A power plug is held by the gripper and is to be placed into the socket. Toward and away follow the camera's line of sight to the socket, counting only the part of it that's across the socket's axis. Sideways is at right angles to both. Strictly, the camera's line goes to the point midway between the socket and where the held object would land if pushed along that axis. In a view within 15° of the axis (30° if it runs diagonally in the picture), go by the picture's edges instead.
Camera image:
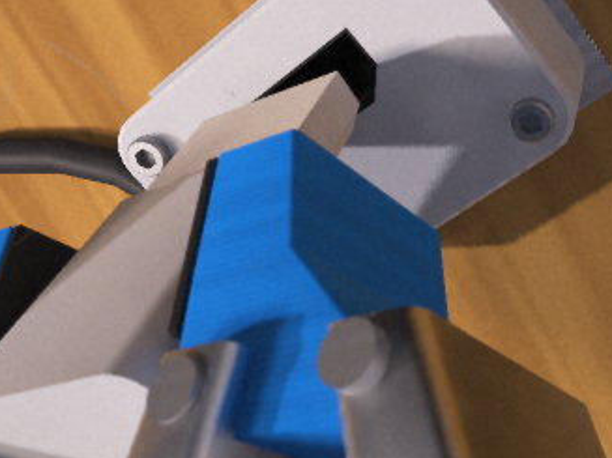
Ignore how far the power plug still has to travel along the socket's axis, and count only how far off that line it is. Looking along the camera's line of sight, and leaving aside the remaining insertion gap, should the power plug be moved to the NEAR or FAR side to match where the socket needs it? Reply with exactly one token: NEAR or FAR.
NEAR
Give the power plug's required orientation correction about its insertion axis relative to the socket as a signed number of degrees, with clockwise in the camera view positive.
-13°
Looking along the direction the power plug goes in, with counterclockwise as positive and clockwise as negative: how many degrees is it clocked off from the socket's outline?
-13°
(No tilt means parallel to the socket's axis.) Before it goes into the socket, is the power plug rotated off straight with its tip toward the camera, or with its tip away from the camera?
It's rotated with its tip toward the camera.
